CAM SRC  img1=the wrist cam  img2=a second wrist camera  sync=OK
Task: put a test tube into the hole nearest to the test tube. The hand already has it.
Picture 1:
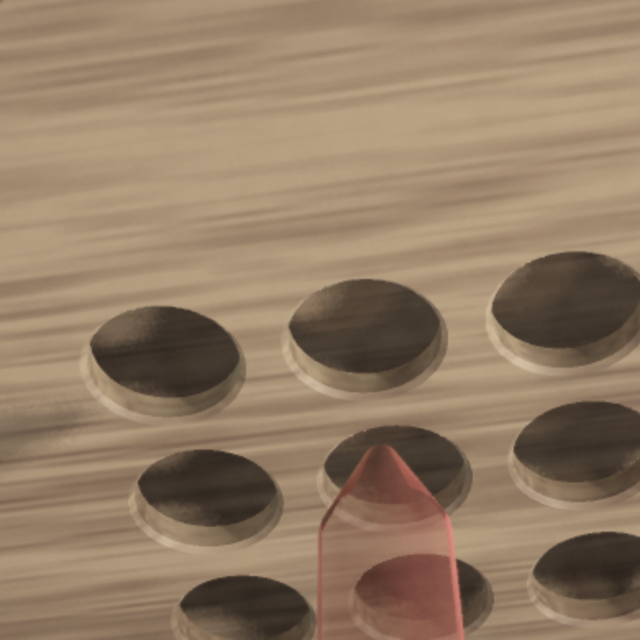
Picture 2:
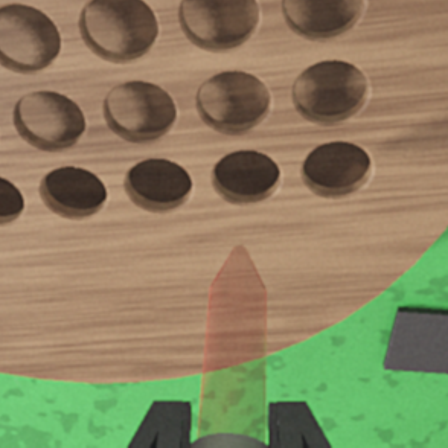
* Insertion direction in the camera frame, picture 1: [-0.02, -0.55, 0.83]
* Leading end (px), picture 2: [239, 249]
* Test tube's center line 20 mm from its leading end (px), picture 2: [235, 353]
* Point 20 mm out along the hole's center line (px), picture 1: [368, 526]
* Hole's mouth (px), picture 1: [364, 341]
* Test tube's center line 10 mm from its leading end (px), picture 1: [385, 549]
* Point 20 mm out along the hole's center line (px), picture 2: [245, 251]
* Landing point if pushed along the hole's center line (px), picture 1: [376, 312]
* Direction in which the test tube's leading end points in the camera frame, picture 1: [-0.03, -0.43, 0.90]
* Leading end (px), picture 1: [380, 457]
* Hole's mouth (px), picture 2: [247, 178]
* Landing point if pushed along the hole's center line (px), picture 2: [241, 191]
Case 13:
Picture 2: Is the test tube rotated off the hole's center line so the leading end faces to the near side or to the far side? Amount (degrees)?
8 degrees to the near side
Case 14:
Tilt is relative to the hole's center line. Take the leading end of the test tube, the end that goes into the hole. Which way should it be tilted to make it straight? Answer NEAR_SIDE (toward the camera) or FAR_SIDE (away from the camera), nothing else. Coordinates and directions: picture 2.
FAR_SIDE
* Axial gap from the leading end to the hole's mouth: 16.1 mm
